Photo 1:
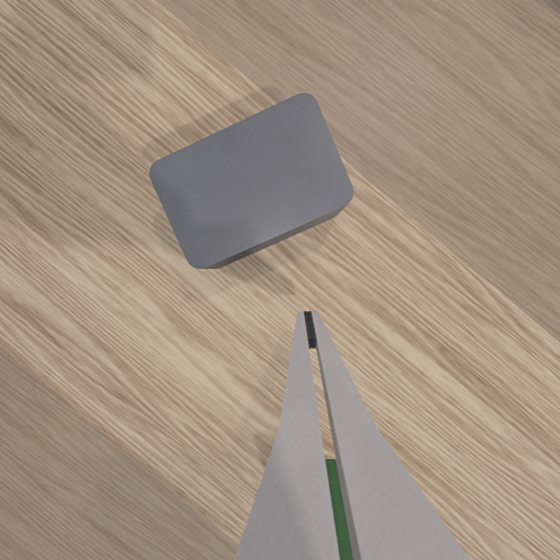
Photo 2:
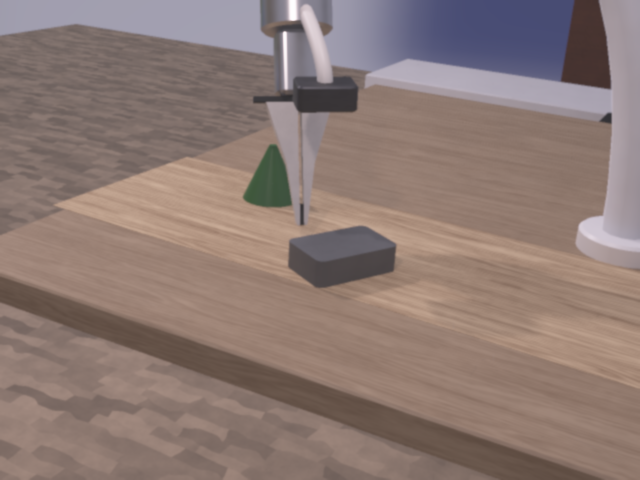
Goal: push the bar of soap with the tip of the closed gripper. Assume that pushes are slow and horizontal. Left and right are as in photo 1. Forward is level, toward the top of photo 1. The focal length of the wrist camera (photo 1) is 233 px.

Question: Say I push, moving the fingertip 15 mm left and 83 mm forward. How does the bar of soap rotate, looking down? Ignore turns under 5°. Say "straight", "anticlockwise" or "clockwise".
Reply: anticlockwise

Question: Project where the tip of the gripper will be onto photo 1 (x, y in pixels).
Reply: [278, 151]

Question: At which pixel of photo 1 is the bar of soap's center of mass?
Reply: [254, 191]

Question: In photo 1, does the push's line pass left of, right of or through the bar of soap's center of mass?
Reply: Right of it
